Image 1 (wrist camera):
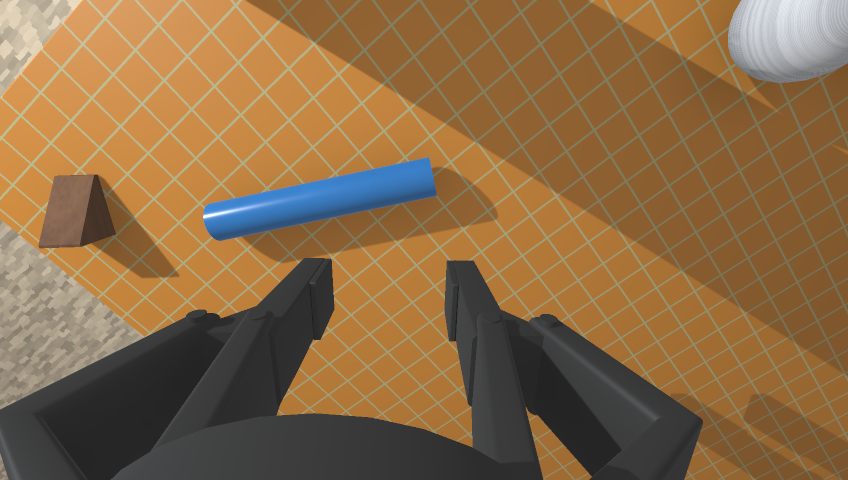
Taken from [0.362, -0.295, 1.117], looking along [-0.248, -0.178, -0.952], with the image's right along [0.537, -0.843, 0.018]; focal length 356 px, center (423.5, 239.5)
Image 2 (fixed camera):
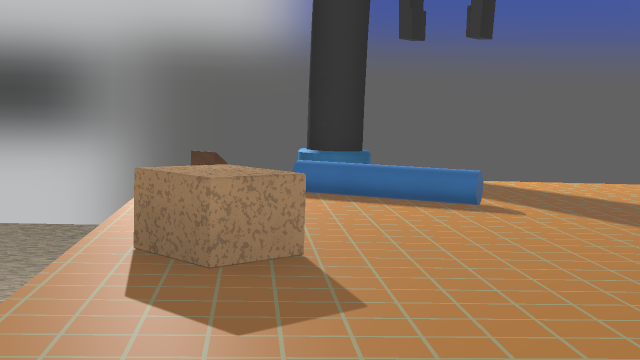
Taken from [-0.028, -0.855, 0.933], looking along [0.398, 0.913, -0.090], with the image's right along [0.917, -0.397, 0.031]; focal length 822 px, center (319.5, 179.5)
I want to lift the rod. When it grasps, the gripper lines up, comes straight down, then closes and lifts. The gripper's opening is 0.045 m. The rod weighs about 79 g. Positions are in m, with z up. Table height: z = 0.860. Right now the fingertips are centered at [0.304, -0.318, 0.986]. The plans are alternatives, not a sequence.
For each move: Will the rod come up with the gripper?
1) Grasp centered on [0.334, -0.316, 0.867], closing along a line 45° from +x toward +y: Yes
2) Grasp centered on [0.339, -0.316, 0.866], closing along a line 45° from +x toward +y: Yes
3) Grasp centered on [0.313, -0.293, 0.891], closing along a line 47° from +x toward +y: No
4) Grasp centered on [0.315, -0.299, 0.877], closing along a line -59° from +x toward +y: No
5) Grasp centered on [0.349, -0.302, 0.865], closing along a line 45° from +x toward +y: No
